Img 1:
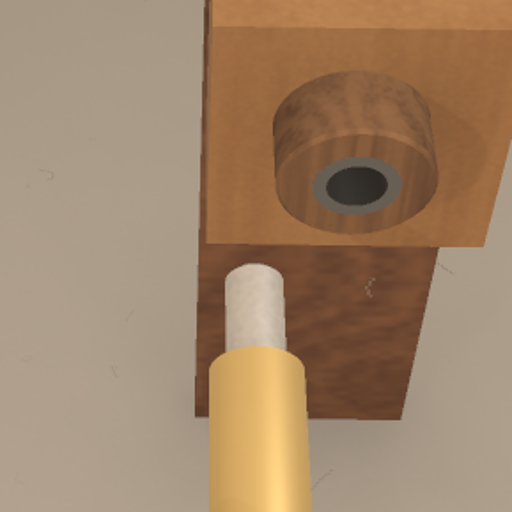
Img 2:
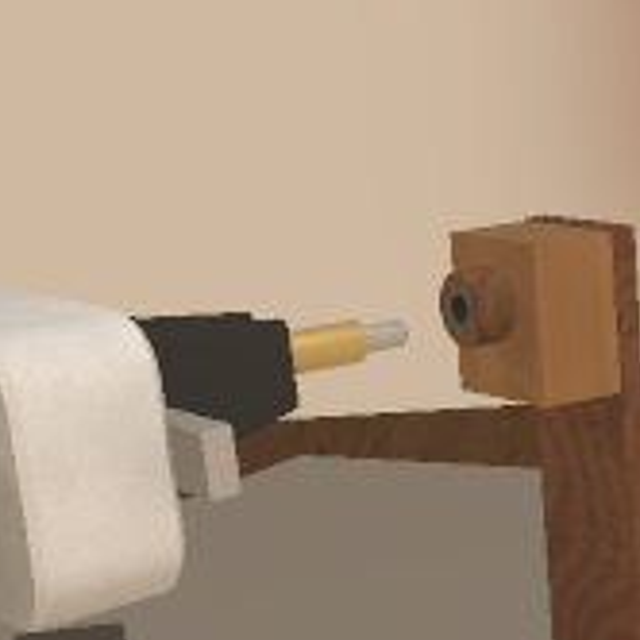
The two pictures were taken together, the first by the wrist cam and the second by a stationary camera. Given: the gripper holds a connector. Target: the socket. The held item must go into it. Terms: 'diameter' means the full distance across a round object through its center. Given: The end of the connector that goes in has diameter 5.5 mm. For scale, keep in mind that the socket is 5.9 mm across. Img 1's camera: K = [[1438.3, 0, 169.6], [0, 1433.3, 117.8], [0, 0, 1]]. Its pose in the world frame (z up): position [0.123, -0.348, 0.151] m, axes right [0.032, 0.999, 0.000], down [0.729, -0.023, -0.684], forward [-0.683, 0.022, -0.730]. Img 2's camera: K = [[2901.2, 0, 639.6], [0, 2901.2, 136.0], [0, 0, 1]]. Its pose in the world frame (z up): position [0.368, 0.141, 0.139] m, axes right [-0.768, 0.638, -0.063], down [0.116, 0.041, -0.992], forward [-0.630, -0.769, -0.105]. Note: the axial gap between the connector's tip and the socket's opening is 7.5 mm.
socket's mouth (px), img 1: (356, 186)
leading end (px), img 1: (254, 275)
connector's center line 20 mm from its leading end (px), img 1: (259, 462)
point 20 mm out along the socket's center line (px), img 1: (373, 361)
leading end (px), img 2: (403, 332)
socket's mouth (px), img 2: (459, 309)
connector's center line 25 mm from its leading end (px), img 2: (295, 352)
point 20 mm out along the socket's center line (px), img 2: (374, 324)
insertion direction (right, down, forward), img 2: [0.80, -0.11, 0.59]
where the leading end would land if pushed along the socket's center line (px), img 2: (434, 326)
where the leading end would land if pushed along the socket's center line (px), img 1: (252, 214)

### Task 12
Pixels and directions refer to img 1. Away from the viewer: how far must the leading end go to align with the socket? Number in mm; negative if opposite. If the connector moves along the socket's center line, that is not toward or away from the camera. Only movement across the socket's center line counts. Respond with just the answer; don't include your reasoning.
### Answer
-3.4

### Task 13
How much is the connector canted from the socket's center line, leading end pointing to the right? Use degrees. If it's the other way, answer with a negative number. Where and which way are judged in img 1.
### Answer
0

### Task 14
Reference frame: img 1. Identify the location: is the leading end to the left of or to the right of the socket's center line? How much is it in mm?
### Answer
left, 10.3 mm

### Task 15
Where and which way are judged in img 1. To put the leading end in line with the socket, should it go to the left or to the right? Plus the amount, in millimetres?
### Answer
right, 10.3 mm
